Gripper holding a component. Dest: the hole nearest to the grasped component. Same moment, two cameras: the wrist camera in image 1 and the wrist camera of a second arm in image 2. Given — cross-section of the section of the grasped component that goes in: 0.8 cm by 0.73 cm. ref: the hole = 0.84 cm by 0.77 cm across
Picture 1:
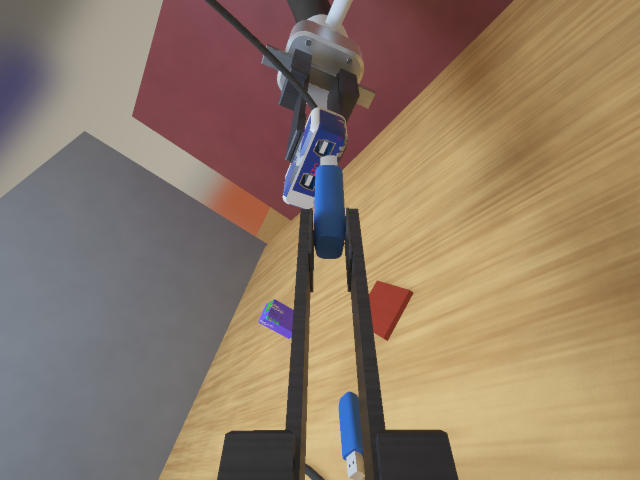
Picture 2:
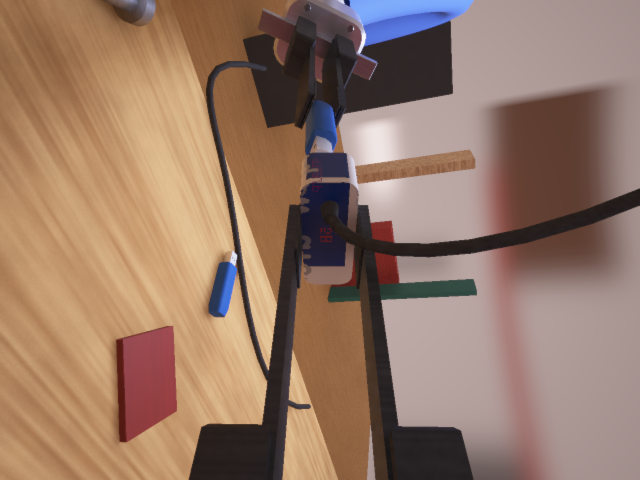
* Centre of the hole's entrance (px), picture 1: (323, 148)
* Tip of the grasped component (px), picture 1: (328, 162)
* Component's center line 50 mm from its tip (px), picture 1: (329, 241)
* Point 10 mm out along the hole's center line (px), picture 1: (323, 158)
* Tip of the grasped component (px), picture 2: (322, 158)
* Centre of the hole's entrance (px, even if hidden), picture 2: (328, 174)
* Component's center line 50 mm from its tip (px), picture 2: (319, 114)
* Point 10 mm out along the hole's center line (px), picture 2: (327, 160)
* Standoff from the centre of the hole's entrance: 11.8 mm
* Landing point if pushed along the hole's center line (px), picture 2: (322, 174)
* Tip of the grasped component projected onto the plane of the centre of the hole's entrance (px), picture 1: (328, 150)
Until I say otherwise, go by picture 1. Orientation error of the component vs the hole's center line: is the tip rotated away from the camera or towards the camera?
Towards
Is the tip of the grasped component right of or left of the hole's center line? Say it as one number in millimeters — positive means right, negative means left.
2.1
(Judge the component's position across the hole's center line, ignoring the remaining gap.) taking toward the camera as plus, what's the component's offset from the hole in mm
-1.0 mm
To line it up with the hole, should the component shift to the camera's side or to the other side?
the camera's side
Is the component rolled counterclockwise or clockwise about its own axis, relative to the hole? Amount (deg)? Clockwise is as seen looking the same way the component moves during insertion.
Counterclockwise, 20°
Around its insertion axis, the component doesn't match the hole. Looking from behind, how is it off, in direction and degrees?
Counter-clockwise by 20°
